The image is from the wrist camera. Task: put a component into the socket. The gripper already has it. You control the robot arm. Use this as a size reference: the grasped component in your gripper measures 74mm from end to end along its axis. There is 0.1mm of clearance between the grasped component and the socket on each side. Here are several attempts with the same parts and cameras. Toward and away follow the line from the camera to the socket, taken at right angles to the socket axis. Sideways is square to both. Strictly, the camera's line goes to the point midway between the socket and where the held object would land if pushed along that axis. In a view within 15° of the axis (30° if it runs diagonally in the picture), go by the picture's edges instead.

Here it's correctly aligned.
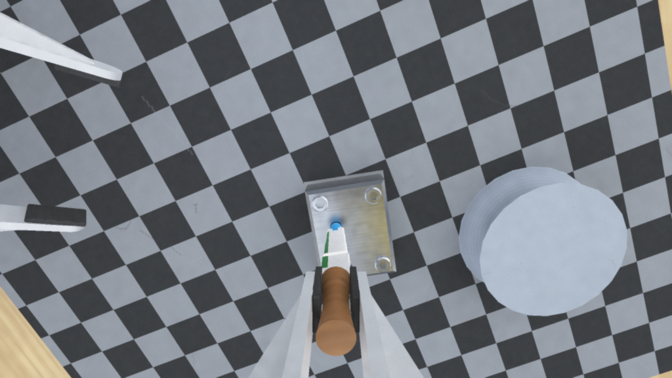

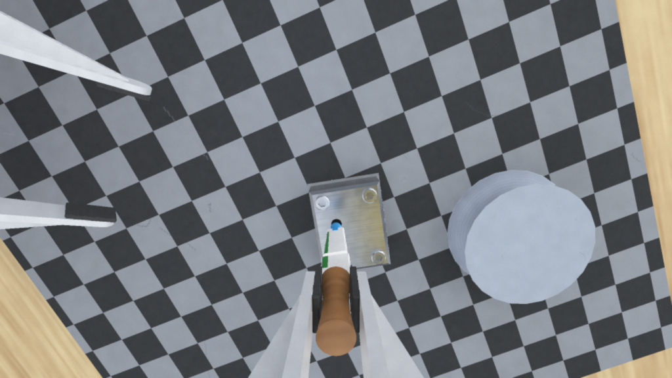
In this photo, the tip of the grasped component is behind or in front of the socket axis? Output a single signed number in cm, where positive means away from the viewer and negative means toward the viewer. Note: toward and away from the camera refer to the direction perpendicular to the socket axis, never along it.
-0.41
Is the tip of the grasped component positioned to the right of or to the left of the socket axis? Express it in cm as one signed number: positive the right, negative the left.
-0.02
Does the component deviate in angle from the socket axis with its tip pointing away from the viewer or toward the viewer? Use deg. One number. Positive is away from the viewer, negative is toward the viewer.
-1
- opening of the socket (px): (336, 224)
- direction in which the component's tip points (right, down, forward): [0.00, -0.22, 0.98]

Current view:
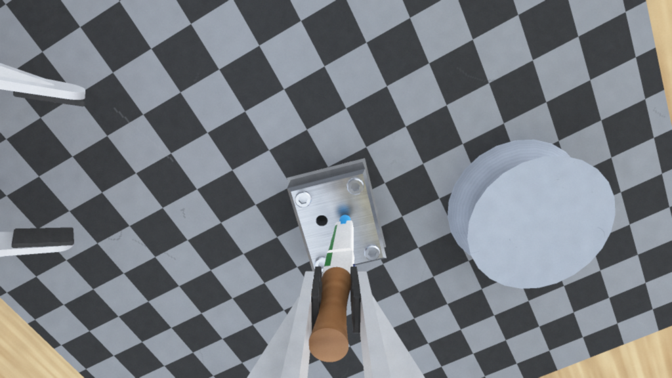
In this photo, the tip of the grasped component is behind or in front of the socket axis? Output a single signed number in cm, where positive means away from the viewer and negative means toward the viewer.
-0.11
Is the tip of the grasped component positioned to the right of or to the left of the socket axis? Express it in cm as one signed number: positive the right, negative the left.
0.97
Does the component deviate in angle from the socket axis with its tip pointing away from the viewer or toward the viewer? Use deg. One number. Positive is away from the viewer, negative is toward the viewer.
0
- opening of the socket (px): (321, 220)
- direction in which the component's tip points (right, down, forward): [0.07, -0.29, 0.96]

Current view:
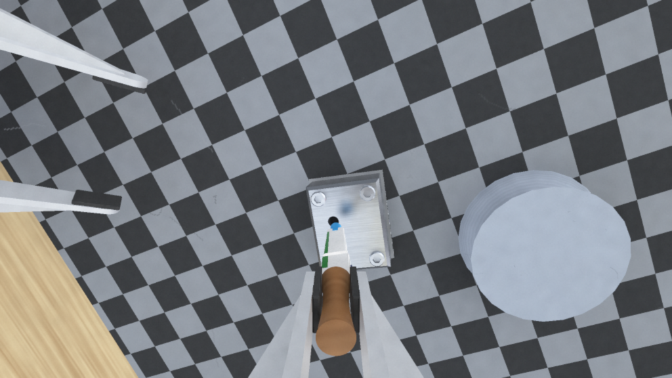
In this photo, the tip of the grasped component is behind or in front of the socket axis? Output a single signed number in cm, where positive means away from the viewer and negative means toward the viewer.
-0.24
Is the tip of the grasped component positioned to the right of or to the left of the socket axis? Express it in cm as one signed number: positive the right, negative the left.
0.22
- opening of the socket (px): (333, 221)
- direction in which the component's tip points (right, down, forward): [0.00, -0.22, 0.98]
